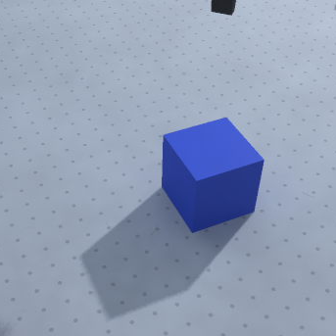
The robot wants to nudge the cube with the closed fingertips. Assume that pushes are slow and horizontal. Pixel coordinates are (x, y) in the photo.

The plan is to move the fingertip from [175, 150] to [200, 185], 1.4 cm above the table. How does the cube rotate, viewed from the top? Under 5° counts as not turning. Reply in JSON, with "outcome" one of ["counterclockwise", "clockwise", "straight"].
{"outcome": "counterclockwise"}
